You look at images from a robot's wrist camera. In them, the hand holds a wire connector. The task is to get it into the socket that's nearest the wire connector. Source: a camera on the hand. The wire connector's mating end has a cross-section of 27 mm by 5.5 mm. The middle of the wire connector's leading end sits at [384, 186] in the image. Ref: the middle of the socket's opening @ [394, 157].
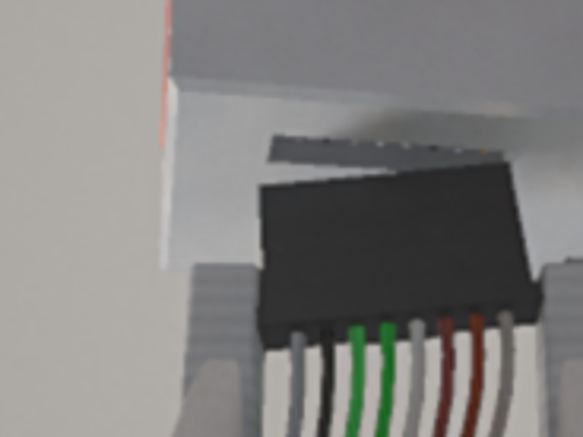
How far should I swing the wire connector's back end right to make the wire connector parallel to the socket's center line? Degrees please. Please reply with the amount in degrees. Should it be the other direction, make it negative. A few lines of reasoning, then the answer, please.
Leading end at [384, 186]
10 mm back along its center line: [394, 264]
If it were straight, that would be at [388, 270]
The difference has a component of 6.1 px right
At about 9.58 px/mm, that's 6.1 / 9.58 = 0.6 mm
Its back end leans asin(0.6 / 10) = 3° that way, so its leading end points left
Answer: -3
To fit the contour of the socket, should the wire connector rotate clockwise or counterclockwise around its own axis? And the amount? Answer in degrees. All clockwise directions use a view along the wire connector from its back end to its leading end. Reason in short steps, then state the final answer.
Across its leading end, its midline runs from [260, 197] to [507, 174]
Matched to the socket, that would run from [260, 181] to [503, 190]
So it's rolled about 12° counterclockwise
Answer: 12° clockwise
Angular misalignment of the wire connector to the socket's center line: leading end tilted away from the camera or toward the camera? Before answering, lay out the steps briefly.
If it were straight, the wire connector would be seen about 62° from end-on
It's seen about 55° from end-on
Its back end leans 62 - 55 = 7° toward the camera, so its leading end points away from the camera
Answer: Away
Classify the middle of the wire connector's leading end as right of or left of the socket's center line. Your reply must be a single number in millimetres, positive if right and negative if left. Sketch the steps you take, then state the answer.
Leading end at [384, 186], socket at [394, 157]
Gap along the axis ≈ 4.1 mm
Pushed straight in, it lands at [383, 152]
Its miss has a component of 10.6 px left
Scale that way ≈ 9.06 px/mm
Offset = 10.6 / 9.06 = 1.2 mm
Answer: -1.2
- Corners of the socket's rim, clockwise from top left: [272, 134], [521, 152], [504, 177], [266, 162]
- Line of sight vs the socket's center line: 61°
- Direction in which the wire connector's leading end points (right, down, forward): [-0.11, -0.85, 0.51]
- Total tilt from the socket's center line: 8°
